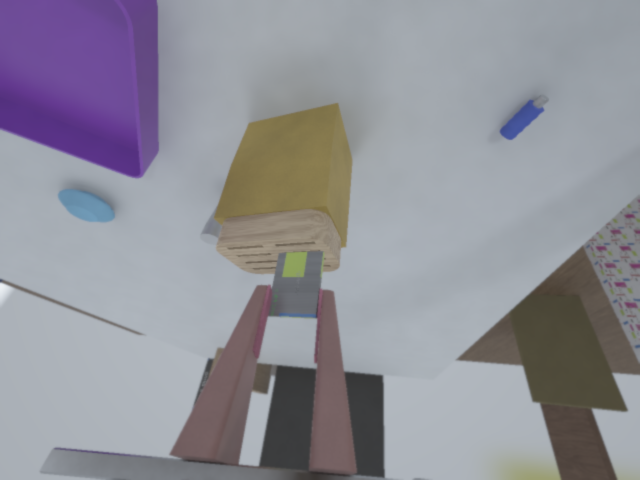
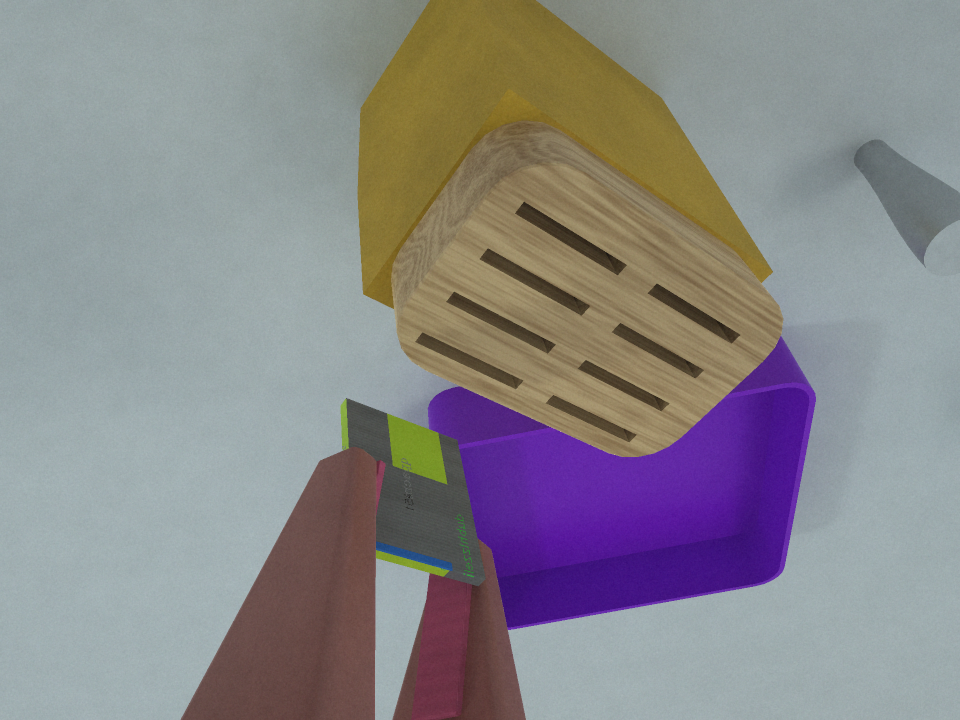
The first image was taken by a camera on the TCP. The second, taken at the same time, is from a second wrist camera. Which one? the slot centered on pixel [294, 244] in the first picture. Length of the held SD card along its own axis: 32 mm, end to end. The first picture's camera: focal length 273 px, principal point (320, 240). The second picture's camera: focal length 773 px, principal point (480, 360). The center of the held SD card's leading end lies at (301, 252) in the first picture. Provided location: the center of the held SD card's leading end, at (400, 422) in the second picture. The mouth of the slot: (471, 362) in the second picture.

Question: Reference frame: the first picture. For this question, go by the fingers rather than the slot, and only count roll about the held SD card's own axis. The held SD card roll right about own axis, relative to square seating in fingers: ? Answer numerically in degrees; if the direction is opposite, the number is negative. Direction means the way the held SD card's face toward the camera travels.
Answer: -18.7
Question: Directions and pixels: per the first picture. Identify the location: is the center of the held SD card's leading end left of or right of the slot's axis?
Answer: right
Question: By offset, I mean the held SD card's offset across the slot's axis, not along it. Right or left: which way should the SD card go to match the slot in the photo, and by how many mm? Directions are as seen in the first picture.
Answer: Left, 4 mm
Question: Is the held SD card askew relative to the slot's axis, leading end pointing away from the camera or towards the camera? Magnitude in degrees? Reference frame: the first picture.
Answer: towards, 0.6°
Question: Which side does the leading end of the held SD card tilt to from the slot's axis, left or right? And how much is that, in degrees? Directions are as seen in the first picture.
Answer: right, 1.2°
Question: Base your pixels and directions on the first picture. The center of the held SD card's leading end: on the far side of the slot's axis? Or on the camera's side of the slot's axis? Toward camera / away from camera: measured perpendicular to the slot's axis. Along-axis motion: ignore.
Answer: camera's side
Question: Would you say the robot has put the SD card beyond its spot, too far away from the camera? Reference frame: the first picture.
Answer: No
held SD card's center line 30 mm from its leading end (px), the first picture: (291, 312)
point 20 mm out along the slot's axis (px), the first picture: (289, 277)
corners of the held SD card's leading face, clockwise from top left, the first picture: (278, 252), (323, 250), (324, 252), (280, 254)
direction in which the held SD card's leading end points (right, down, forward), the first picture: [0.11, -0.88, 0.47]
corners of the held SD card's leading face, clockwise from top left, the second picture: (346, 397), (457, 439), (451, 446), (340, 405)
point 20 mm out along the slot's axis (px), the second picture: (486, 432)
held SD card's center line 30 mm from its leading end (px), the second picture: (418, 555)
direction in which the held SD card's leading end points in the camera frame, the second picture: [-0.17, -0.63, 0.76]
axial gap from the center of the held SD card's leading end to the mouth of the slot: 12 mm
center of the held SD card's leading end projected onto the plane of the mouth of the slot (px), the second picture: (396, 382)
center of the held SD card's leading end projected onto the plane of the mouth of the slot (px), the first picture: (304, 232)
